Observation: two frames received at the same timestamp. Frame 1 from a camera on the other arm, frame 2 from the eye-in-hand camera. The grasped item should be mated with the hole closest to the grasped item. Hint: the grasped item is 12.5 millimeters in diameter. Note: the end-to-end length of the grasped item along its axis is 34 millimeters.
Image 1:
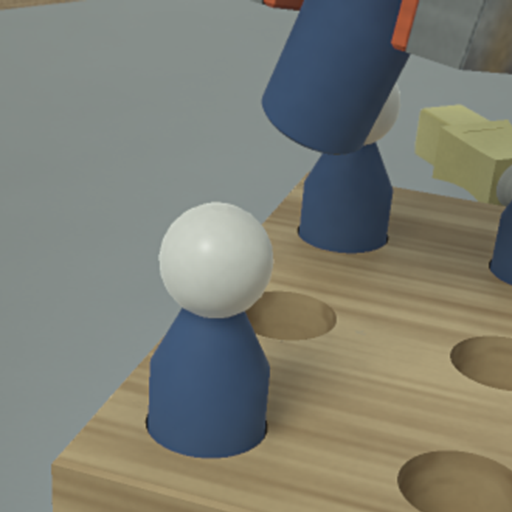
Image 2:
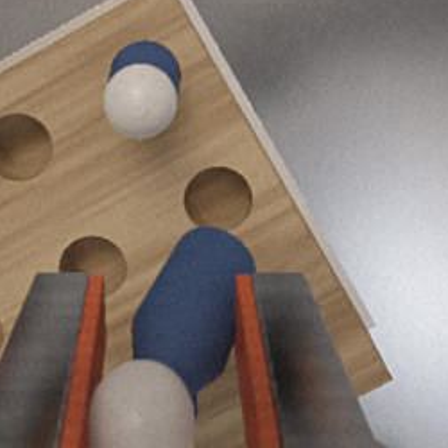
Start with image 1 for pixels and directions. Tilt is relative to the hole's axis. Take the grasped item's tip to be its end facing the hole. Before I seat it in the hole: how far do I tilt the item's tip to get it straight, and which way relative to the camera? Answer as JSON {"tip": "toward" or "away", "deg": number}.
{"tip": "toward", "deg": 10}

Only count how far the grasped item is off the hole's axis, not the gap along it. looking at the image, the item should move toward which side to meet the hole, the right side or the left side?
the left side

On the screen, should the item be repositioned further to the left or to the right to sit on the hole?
It should be repositioned further to the left.

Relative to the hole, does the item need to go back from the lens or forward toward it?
Back from the lens, 2 mm.

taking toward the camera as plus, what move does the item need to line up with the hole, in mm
-2 mm

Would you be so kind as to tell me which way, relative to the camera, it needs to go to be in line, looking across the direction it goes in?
Away from the camera

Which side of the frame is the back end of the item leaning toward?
Right

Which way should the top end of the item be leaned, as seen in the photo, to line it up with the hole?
Left
